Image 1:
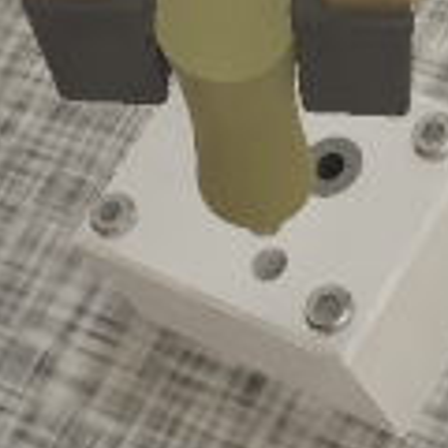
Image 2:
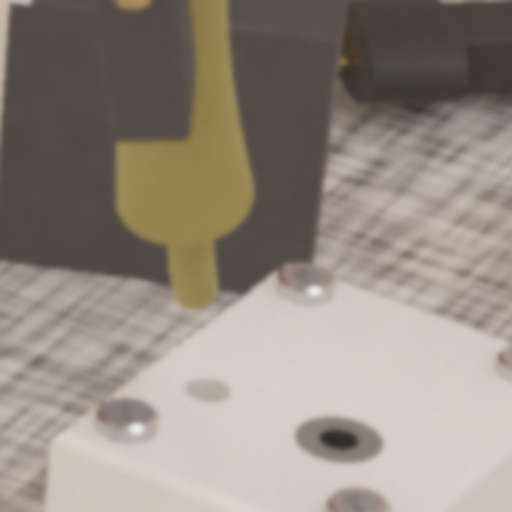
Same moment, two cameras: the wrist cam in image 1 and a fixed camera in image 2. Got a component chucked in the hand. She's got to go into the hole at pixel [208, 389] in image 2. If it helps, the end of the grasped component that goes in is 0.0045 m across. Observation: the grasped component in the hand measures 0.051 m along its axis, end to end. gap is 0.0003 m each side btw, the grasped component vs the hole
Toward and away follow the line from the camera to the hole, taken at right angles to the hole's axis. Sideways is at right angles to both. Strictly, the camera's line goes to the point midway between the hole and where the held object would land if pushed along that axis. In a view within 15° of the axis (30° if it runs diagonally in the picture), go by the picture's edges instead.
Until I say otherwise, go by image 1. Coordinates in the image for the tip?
(264, 221)
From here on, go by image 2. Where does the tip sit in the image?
(195, 294)
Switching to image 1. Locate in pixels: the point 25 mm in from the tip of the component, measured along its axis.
(248, 134)
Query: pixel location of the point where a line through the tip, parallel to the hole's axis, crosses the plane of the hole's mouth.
(307, 276)
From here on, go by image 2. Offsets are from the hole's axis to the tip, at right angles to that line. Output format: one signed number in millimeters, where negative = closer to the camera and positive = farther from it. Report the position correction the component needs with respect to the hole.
5.6
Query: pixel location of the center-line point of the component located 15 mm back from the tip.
(184, 191)
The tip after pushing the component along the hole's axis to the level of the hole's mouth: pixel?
(182, 414)
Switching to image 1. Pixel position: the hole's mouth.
(268, 264)
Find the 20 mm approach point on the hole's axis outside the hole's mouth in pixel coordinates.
(205, 184)
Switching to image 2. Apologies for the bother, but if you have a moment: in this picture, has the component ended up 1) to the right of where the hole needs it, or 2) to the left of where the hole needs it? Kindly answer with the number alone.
2
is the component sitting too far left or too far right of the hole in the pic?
too far left
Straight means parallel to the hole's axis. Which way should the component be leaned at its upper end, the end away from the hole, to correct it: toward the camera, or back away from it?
Back away from it
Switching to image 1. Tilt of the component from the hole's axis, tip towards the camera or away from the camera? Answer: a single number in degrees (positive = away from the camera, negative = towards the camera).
18.4
